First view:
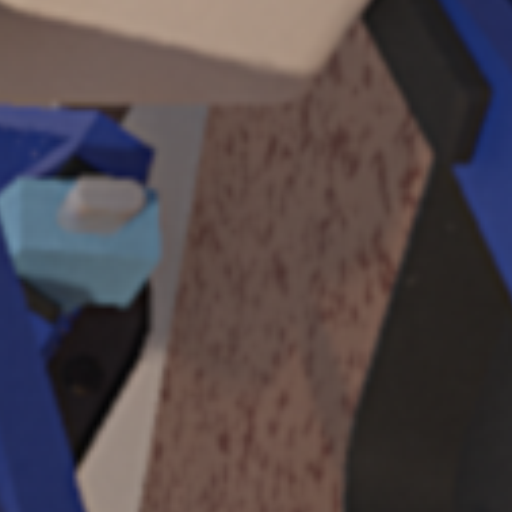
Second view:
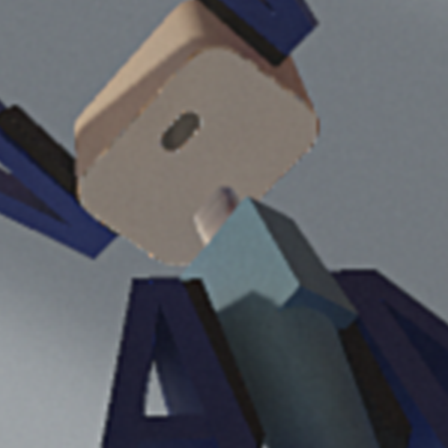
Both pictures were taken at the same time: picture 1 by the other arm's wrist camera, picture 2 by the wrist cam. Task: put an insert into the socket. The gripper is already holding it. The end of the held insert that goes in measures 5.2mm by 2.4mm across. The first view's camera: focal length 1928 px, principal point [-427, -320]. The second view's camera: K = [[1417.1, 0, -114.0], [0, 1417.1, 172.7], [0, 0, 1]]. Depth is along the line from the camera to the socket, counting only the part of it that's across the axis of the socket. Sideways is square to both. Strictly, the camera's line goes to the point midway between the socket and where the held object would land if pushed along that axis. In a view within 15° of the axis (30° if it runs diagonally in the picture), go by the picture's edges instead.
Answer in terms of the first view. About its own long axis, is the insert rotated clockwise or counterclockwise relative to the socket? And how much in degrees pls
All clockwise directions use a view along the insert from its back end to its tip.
Counterclockwise, 5.1°
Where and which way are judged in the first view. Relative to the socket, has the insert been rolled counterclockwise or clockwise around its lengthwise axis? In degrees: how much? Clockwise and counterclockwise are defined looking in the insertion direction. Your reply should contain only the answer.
Counterclockwise, 5.1°
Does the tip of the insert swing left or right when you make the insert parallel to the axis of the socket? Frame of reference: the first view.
Left
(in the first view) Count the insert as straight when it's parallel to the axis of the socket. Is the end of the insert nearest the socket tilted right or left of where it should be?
right
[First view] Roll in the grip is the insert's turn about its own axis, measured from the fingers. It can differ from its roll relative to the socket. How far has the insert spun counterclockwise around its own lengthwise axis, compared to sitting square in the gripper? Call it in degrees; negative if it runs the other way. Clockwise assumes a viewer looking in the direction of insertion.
-31.3
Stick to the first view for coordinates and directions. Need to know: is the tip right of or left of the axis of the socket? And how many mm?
Right, 3.2 mm
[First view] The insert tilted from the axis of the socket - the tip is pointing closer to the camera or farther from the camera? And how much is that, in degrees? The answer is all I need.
Closer, 8.0°
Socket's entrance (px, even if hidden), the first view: [141, 32]
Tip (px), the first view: [111, 194]
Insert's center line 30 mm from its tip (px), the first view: [34, 277]
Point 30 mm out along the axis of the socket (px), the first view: [51, 212]
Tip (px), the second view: [214, 206]
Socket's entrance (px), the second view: [180, 132]
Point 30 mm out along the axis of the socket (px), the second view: [209, 267]
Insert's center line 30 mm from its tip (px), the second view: [307, 410]
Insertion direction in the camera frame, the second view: [0.09, -0.45, 0.89]
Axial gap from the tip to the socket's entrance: 23.7 mm
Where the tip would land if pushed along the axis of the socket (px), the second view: [190, 106]
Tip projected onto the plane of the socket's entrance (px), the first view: [192, 48]
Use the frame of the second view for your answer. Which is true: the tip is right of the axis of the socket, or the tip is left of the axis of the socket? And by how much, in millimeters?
Right, 1.7 mm
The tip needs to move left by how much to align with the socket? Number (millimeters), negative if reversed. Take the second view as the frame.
+1.7
